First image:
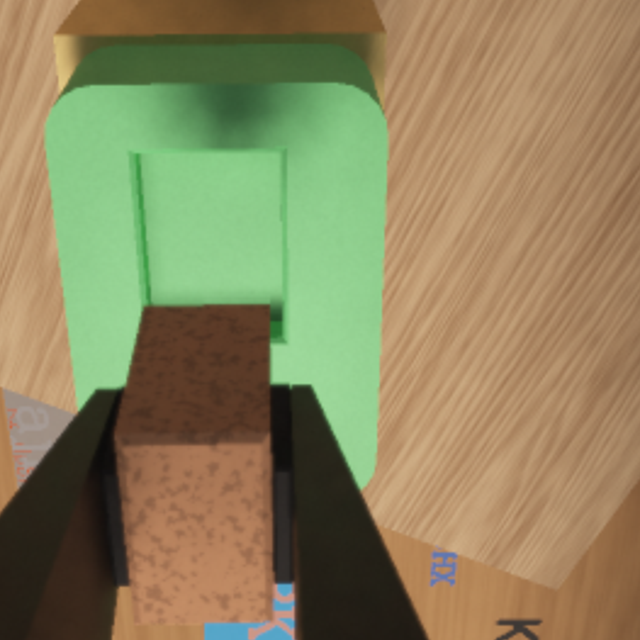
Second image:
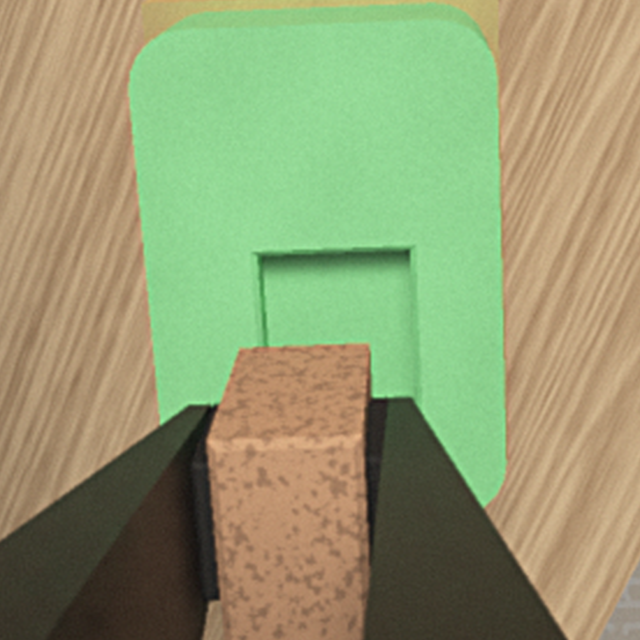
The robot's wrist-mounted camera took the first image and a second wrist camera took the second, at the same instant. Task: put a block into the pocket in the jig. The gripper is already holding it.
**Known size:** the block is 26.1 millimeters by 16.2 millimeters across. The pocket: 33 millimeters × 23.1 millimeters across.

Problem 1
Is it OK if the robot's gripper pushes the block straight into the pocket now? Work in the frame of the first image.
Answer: Not yet. Move the block 2.6 mm to the near side. Then guide it straight in.
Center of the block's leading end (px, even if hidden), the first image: (211, 389)
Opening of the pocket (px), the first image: (212, 251)
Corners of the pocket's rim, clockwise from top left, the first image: (134, 155), (281, 153), (283, 339), (149, 341)
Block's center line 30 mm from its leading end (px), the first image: (199, 523)
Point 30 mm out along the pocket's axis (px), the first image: (203, 334)
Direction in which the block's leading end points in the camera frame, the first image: [-0.03, -0.51, 0.86]
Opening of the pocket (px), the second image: (339, 357)
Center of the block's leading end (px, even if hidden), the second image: (311, 440)
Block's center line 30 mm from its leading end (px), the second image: (293, 543)
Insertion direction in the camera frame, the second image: [0.00, -0.29, 0.96]
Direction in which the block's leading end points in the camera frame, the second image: [0.00, -0.29, 0.96]
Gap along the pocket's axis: 40.8 mm
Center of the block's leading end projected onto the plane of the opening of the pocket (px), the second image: (328, 340)
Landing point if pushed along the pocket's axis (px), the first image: (222, 267)
